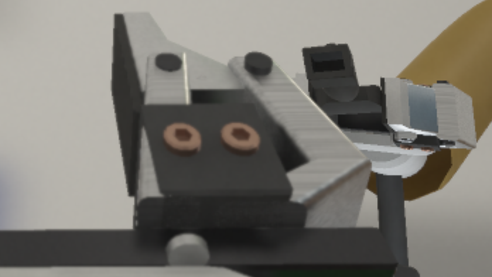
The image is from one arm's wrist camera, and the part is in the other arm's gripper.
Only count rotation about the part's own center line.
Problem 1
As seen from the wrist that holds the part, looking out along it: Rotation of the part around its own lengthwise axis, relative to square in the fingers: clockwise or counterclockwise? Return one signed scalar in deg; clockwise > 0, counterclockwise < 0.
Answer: +9
